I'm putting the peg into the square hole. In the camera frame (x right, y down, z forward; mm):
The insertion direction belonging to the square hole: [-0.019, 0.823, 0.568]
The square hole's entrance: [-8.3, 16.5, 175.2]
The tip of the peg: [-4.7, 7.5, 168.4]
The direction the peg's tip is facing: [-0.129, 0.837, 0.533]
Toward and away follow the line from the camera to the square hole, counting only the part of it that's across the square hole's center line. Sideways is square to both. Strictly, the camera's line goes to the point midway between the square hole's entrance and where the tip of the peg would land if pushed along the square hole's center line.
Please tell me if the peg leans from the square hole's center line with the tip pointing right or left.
Left

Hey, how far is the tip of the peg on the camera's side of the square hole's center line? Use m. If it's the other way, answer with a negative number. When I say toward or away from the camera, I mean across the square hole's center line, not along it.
0.0006

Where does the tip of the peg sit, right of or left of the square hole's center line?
Right

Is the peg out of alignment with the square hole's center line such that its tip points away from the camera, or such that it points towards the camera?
Towards
